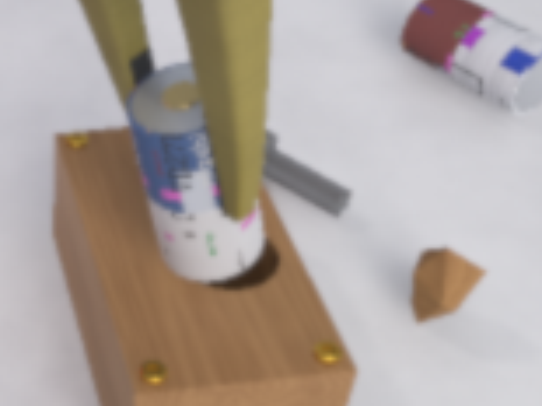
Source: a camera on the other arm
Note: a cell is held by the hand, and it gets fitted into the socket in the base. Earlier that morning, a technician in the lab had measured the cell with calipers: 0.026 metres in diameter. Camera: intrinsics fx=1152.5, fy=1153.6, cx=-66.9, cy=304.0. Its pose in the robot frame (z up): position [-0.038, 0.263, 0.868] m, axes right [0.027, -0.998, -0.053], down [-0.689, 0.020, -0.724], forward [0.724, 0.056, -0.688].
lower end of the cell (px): [212, 243]
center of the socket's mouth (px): [226, 255]
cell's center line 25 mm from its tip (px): [197, 175]
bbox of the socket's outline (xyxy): [175, 222, 279, 290]
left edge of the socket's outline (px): [175, 248]
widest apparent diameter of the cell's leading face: 103 px
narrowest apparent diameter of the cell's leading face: 73 px
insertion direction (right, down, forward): [0.05, 0.72, 0.69]
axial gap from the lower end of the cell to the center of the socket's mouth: 3.5 mm
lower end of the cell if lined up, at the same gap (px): [228, 245]
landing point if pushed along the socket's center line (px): [210, 253]

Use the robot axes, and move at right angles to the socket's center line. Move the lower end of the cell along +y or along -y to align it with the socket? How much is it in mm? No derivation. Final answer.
4.1 mm -y

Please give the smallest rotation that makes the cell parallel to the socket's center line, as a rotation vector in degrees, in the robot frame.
[15, 5, 0]

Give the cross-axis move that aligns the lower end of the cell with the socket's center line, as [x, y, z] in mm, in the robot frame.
[-0.8, -4.1, 0.0]

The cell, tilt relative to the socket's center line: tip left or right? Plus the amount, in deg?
13 deg right

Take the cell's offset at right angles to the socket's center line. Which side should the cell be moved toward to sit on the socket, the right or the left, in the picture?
right

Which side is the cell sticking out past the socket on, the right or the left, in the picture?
left

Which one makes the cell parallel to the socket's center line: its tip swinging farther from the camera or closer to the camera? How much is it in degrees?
9 deg closer

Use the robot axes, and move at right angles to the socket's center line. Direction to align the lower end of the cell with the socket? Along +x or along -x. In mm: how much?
0.8 mm -x
